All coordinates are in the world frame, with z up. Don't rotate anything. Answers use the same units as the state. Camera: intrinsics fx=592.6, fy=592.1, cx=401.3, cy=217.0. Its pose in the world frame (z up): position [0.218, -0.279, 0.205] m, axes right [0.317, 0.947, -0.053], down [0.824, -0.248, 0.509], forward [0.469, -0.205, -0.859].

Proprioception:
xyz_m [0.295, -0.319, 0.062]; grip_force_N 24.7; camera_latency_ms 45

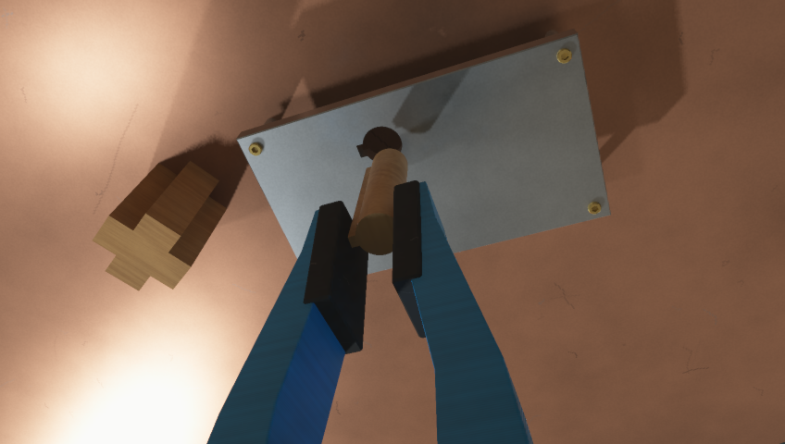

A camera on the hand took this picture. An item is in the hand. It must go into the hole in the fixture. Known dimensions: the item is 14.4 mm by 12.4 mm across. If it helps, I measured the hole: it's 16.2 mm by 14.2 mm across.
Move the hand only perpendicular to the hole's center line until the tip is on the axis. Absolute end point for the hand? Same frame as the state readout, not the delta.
[0.290, -0.321, 0.062]
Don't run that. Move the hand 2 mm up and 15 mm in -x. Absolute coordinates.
[0.280, -0.319, 0.064]
